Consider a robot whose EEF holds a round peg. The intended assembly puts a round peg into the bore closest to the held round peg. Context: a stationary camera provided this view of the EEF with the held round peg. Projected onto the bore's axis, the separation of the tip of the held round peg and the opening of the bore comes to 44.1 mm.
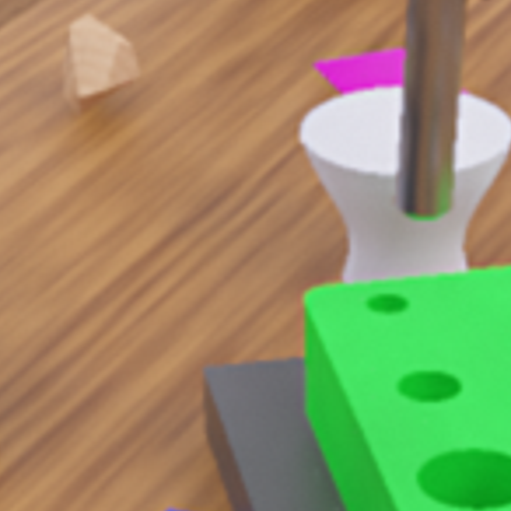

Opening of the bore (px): [429, 386]
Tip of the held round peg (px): [422, 211]
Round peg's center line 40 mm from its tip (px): [434, 47]
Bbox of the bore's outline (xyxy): [396, 370, 461, 402]
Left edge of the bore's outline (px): [396, 385]
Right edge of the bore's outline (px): [462, 386]
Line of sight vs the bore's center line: 61°
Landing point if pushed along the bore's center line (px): [421, 383]

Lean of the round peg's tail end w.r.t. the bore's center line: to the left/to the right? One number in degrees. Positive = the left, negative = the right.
-3

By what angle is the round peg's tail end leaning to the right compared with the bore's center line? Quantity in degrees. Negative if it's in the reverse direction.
3

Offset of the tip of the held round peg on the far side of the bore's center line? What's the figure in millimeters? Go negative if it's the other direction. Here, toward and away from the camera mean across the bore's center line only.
1.1
